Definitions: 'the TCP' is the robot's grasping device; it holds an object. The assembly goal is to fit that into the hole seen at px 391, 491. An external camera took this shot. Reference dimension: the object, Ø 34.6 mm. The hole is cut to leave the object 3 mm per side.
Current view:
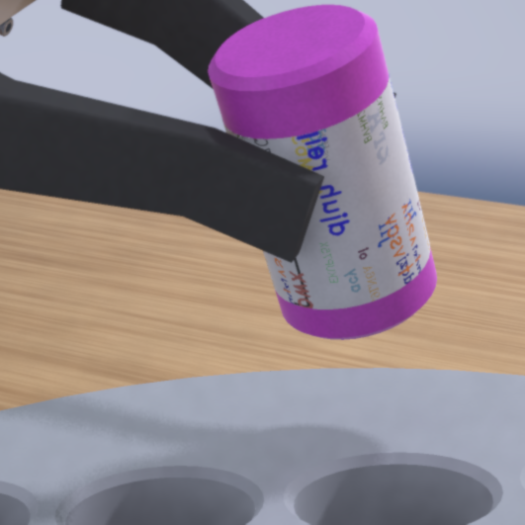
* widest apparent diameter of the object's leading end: 140 px
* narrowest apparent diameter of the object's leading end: 75 px
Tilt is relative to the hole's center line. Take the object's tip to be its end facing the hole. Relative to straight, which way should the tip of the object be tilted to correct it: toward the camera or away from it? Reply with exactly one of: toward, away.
toward
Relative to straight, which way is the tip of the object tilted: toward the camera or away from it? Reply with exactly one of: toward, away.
away
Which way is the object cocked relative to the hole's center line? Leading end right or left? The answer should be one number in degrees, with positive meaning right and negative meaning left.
+9
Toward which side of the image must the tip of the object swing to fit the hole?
Left
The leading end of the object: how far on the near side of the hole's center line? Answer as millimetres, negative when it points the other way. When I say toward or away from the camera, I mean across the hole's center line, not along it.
-26.7
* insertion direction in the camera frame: [0.11, 0.97, 0.23]
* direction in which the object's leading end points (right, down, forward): [0.32, 0.82, 0.47]
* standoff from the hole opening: 34.9 mm
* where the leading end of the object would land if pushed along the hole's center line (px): (370, 446)
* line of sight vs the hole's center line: 67 degrees
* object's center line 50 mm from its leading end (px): (305, 100)
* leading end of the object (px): (359, 297)
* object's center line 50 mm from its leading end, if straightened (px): (343, 72)
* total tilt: 20 degrees
